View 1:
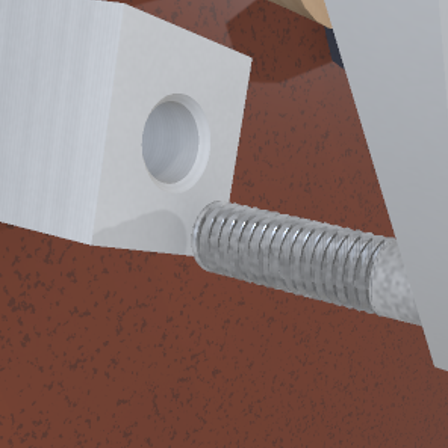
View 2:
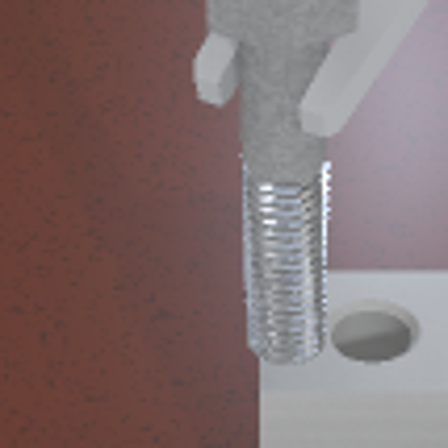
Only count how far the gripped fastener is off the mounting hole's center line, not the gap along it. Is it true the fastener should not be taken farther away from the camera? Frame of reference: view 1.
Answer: Yes
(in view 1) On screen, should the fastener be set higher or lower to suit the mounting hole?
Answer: higher
